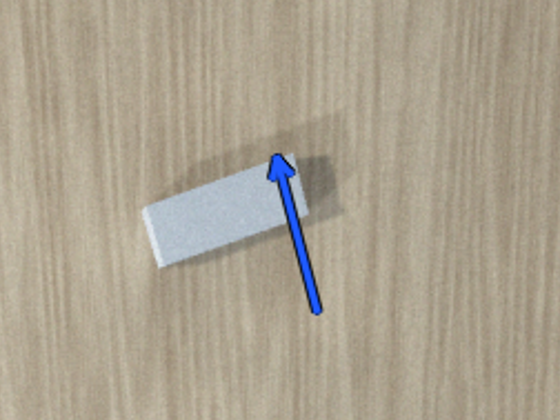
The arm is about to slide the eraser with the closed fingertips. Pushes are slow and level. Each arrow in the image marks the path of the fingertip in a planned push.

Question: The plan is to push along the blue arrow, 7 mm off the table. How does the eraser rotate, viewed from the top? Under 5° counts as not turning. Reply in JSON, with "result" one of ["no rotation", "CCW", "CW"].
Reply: {"result": "CCW"}

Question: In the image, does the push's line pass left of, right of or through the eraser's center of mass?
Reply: Right of it

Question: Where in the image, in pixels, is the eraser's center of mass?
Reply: (223, 212)

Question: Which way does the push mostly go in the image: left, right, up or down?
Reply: up

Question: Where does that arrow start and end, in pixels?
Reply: From (317, 310) to (276, 158)
